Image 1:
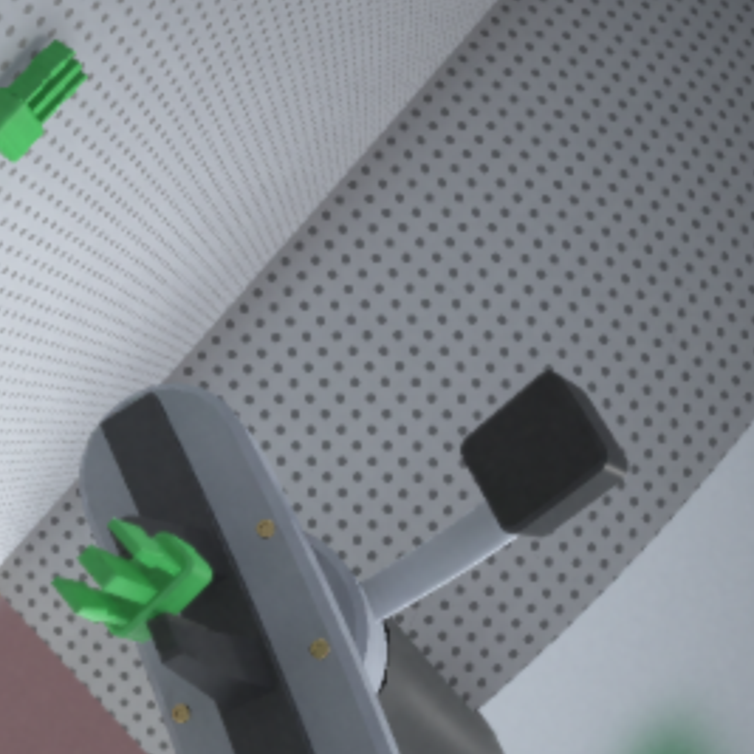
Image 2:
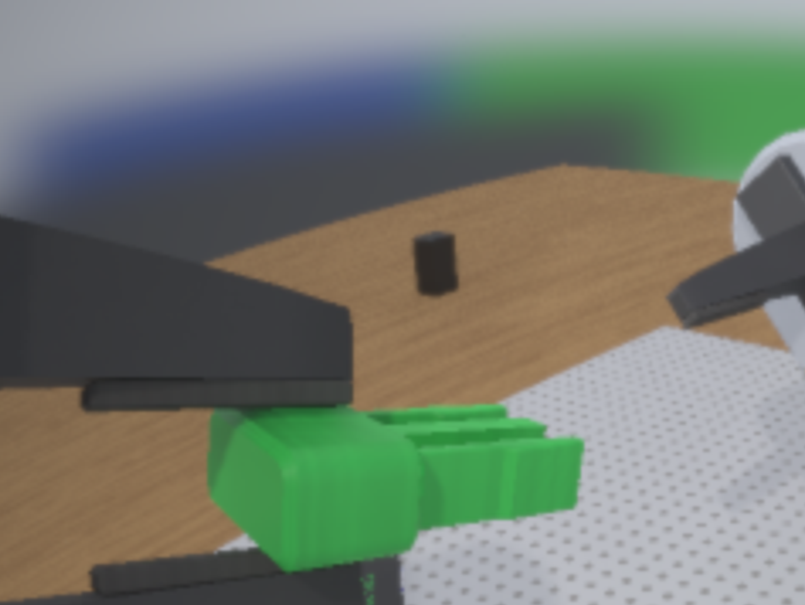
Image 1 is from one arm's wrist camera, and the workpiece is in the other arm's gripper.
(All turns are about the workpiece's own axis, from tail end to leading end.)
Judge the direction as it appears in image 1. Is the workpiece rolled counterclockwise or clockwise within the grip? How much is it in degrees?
18° counterclockwise

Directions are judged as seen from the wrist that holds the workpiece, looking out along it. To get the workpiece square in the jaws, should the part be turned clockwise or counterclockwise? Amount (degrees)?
18° counterclockwise
